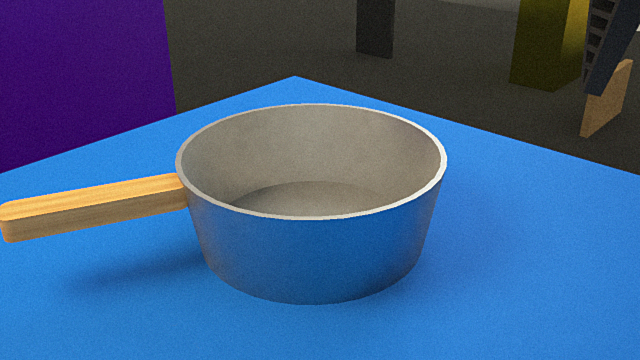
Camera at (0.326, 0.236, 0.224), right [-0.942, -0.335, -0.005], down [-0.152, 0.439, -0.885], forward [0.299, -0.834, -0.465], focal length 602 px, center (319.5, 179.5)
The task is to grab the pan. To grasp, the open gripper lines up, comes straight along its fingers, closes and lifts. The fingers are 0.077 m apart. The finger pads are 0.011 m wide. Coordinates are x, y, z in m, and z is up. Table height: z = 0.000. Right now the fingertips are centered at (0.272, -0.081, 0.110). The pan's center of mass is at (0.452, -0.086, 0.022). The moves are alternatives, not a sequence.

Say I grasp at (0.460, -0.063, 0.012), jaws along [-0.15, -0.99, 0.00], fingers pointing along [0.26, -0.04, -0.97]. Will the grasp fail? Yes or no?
Yes

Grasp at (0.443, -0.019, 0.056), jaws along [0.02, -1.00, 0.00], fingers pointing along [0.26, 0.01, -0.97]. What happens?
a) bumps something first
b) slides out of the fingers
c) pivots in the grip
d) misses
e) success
c
